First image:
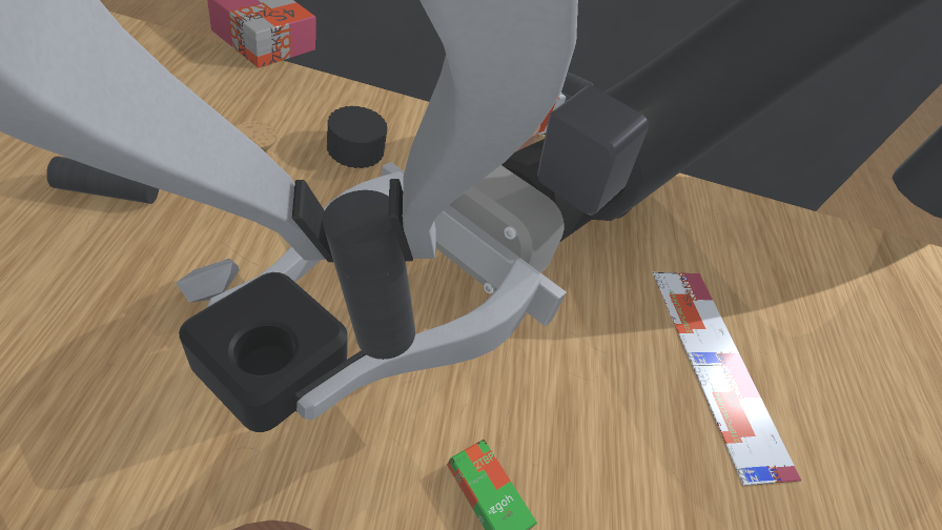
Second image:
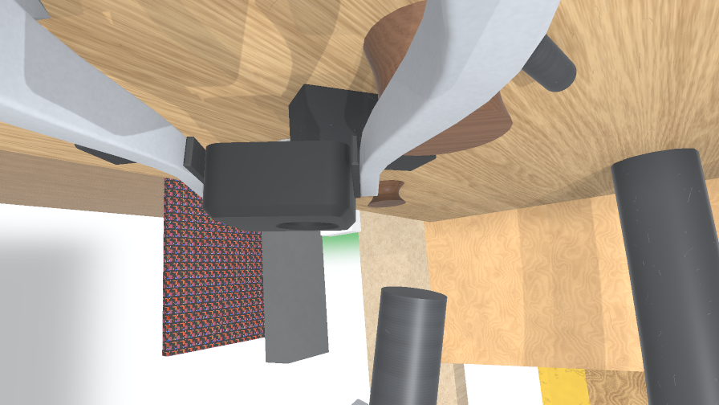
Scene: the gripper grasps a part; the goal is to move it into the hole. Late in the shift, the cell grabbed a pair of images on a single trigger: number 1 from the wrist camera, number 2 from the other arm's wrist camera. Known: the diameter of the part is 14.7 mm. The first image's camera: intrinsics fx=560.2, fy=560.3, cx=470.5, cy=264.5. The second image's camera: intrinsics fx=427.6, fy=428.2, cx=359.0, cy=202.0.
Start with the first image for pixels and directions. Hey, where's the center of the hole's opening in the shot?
(264, 347)

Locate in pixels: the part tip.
(386, 333)

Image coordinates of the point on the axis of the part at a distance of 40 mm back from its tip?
(361, 219)

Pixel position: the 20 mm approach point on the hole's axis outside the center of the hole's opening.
(256, 302)

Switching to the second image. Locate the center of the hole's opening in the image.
(307, 226)

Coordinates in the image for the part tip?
(413, 292)

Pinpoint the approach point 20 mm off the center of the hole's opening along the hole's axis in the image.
(306, 300)

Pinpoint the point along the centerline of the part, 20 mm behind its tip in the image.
(404, 382)

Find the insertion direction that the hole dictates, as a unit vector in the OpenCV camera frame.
[-0.01, -0.98, 0.18]

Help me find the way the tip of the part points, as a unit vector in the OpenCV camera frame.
[0.11, -0.99, 0.04]

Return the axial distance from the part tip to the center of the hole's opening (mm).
17.5 mm

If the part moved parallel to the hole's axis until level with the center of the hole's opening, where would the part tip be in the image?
(411, 215)

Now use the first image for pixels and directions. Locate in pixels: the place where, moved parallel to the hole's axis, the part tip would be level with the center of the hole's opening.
(382, 370)

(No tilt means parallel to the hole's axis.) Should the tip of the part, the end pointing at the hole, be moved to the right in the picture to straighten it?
No

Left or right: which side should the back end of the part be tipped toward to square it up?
Right

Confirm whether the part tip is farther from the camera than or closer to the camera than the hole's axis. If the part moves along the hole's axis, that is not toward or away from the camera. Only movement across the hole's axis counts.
closer

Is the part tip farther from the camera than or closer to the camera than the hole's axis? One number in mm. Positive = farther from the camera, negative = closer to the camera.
-10.2

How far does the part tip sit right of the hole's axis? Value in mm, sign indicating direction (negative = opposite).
30.7

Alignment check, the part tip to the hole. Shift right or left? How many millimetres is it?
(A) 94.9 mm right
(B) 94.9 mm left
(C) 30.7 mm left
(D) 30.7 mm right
C

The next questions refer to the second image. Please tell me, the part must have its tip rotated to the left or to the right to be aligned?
To the left.
